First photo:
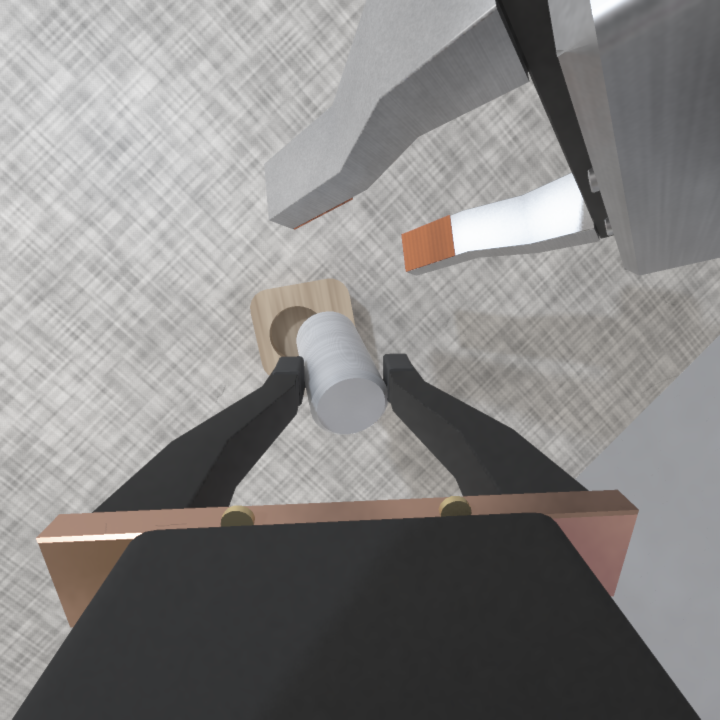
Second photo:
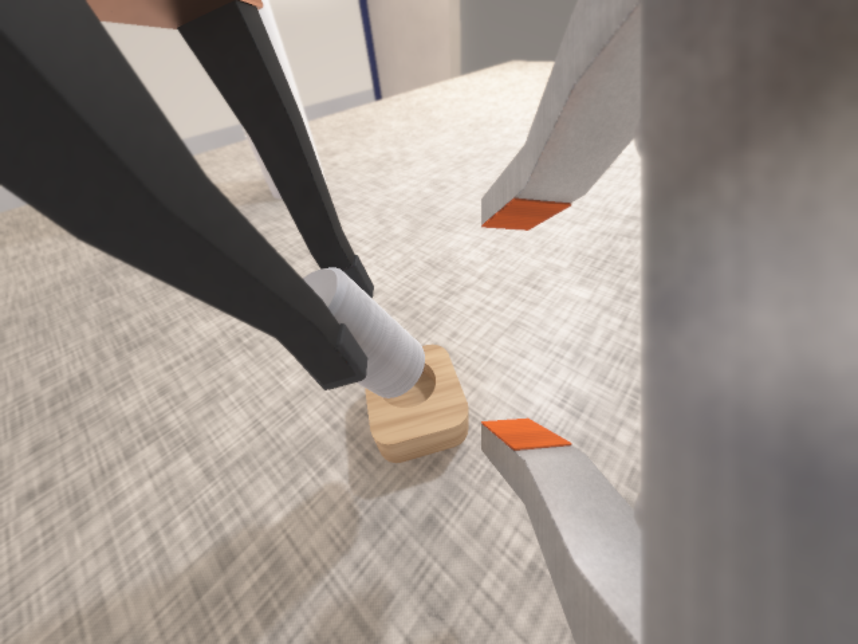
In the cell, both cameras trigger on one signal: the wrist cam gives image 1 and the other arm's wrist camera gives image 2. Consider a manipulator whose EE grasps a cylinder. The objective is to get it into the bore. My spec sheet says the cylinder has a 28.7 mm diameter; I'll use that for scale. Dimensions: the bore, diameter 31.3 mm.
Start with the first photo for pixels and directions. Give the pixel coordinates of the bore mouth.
(298, 334)
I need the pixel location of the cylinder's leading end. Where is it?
(326, 337)
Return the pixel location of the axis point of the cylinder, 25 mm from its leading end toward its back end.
(336, 364)
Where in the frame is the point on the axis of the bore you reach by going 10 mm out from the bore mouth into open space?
(297, 335)
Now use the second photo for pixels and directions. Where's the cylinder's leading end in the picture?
(398, 368)
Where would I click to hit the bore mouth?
(407, 382)
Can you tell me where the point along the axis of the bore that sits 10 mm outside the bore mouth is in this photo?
(405, 371)
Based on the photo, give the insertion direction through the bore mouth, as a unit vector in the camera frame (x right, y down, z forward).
[0.07, 0.70, 0.71]
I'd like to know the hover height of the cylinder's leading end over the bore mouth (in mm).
32.7
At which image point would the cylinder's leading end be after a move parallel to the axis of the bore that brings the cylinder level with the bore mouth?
(408, 406)
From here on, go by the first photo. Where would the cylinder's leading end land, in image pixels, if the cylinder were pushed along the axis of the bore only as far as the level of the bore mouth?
(324, 334)
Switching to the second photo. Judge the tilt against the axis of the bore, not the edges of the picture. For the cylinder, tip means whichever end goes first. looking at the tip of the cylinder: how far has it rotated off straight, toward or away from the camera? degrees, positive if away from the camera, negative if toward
+3.5°
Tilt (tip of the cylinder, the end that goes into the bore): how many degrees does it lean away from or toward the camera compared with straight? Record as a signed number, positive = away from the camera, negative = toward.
3.5°
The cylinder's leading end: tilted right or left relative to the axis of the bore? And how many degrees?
24.7° right
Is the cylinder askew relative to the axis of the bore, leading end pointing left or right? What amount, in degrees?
24.7° right
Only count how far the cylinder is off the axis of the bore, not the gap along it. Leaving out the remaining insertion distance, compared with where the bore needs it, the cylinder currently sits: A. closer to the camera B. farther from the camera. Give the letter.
A
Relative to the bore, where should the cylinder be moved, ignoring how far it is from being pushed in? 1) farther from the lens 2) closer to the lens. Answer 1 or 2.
1
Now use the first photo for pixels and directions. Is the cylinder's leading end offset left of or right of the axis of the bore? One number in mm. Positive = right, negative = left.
14.7
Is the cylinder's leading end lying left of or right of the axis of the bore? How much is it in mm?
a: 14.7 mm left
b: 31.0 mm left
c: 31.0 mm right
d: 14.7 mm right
d
